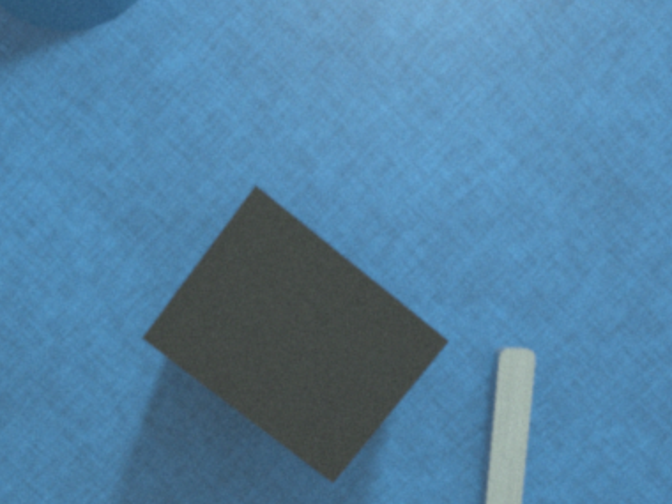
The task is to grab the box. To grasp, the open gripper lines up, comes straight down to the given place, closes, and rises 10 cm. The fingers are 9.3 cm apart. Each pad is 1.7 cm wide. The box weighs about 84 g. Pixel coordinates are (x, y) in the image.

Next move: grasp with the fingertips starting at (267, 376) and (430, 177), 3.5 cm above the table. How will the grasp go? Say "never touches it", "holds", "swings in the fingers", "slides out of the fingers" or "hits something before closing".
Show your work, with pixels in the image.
Way in: a finger hits the box at (243, 376).
Answer: hits something before closing
